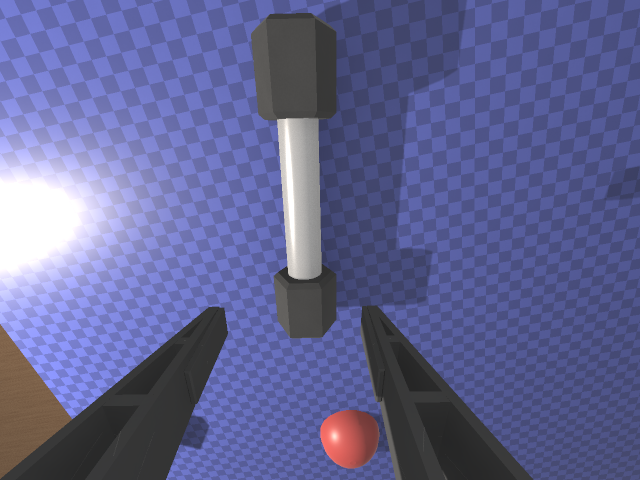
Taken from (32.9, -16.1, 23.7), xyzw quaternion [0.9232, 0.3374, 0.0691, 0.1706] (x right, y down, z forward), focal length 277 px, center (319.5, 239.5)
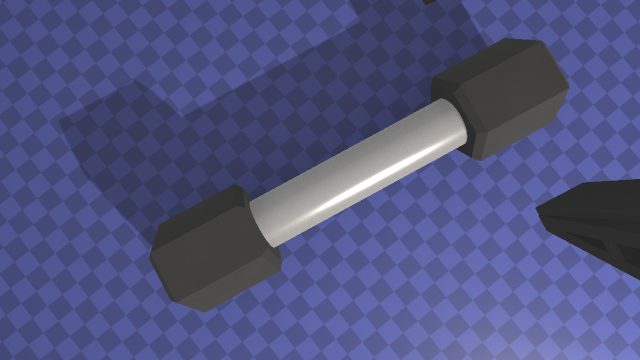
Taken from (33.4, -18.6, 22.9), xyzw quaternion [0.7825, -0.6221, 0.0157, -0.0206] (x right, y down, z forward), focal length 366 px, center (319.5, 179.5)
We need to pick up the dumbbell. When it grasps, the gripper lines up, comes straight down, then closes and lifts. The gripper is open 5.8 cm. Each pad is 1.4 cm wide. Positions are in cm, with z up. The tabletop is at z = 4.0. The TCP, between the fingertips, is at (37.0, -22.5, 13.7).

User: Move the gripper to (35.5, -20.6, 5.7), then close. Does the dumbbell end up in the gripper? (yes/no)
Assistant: yes

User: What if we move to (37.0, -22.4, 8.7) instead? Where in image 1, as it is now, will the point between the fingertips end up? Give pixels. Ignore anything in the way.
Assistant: (301, 265)

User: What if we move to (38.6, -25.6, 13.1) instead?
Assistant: (282, 367)
